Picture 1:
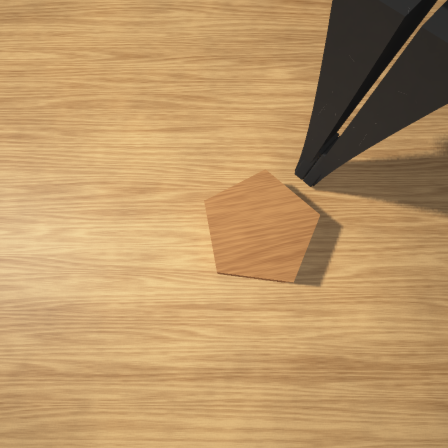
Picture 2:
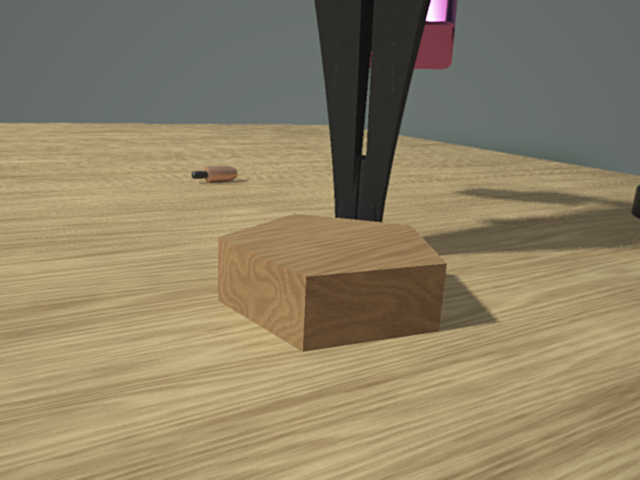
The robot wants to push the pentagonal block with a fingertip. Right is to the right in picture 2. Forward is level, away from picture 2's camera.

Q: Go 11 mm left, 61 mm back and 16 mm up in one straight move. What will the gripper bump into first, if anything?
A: The pentagonal block
